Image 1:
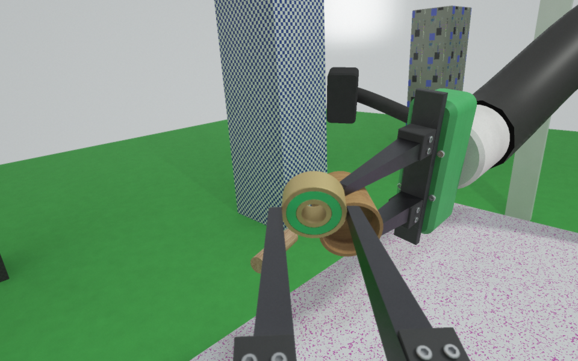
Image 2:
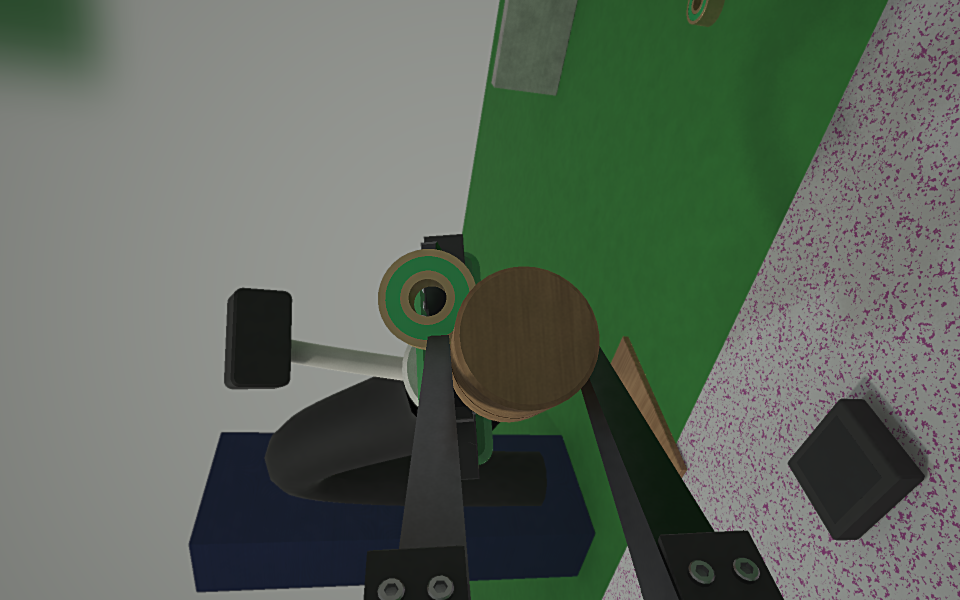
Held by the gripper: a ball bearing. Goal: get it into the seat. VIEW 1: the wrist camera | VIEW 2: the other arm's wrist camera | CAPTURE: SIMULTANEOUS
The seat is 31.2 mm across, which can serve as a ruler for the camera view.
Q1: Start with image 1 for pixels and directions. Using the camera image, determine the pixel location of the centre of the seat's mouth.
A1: [351, 230]
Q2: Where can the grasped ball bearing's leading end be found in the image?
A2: [313, 197]
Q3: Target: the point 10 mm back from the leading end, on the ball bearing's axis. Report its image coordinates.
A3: [313, 209]
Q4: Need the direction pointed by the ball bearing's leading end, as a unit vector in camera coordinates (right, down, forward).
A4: [0.05, -0.55, 0.83]
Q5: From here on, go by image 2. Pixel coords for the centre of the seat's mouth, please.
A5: [506, 362]
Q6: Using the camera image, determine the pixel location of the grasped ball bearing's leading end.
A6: [427, 297]
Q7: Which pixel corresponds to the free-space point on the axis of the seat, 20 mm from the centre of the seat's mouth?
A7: [498, 372]
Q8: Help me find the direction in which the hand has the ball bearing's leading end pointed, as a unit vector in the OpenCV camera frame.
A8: [-0.02, -0.15, -0.99]
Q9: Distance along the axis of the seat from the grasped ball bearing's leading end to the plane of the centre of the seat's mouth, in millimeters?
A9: 3 mm
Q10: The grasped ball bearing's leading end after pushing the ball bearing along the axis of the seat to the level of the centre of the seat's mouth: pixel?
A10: [427, 295]
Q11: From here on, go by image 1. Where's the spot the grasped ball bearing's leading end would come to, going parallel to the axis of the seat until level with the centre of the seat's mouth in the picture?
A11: [312, 194]
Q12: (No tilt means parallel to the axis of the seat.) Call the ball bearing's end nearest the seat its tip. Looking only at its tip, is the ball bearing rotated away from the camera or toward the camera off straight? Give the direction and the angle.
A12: Toward the camera, 4°
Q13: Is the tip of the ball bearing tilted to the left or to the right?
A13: The tip is tilted to the right.
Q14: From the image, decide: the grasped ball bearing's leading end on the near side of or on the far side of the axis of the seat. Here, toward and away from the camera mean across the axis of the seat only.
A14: near side
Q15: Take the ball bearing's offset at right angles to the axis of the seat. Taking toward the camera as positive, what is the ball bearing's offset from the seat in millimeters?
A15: 29 mm
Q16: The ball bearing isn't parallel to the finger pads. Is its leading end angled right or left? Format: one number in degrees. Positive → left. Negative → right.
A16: -7
